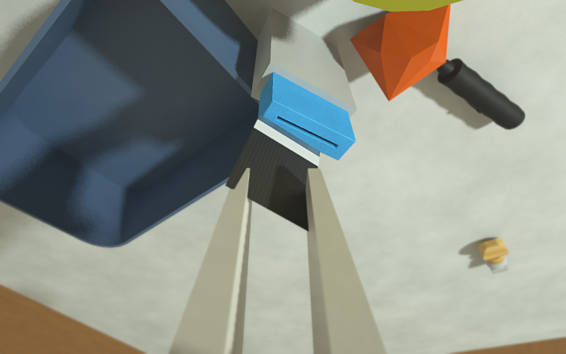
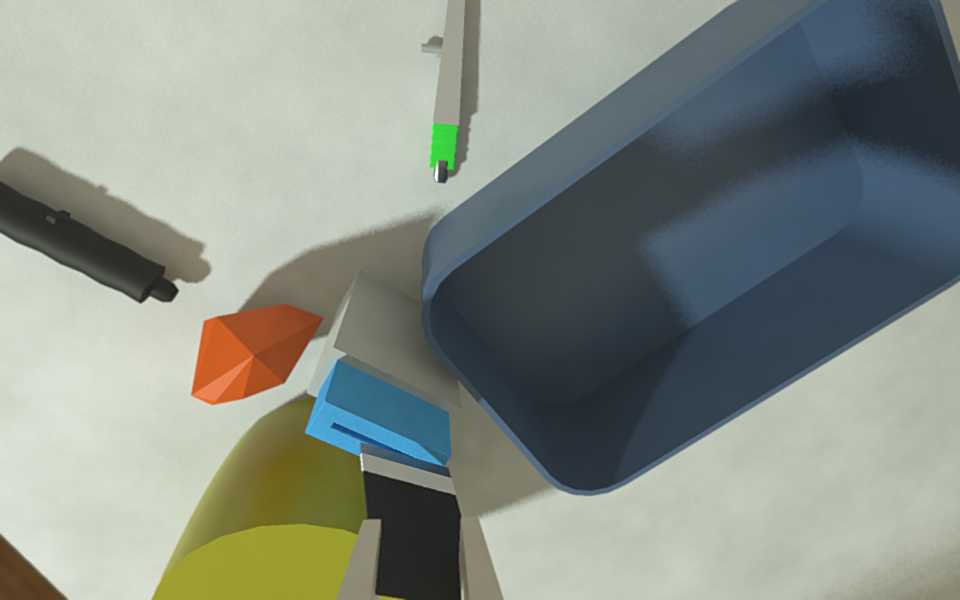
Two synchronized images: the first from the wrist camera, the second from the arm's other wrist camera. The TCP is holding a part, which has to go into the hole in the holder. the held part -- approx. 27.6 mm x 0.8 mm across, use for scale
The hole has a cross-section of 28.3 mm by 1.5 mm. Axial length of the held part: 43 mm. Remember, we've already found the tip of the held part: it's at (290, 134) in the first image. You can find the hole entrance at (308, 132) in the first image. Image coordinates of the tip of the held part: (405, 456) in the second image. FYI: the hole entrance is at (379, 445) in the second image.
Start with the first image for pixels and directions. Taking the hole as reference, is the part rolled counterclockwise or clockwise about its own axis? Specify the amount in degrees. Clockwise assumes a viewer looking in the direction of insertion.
Clockwise, 1°
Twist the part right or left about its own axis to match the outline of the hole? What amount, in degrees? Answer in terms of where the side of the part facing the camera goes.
Left, 1°
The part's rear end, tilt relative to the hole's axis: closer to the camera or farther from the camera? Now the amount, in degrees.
Closer, 7°
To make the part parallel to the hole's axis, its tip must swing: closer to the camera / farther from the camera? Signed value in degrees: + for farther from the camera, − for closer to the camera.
-7
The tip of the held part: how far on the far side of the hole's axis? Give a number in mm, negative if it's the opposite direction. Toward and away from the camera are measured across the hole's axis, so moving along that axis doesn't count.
-2.2
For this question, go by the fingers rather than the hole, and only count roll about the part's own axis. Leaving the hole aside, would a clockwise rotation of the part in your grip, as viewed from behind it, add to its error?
Yes
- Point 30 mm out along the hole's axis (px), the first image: (313, 186)
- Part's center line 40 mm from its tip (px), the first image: (270, 202)
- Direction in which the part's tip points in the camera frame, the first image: [0.16, -0.60, 0.78]
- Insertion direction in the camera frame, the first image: [-0.01, -0.69, 0.72]
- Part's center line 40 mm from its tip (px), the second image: (432, 590)
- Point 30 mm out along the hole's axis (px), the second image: (369, 528)
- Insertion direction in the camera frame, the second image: [-0.09, -0.38, 0.92]
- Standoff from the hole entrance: 3.0 mm
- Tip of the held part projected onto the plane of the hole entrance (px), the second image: (406, 449)
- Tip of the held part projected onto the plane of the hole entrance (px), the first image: (290, 129)
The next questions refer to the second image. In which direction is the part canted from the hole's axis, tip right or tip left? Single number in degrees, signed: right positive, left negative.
-10
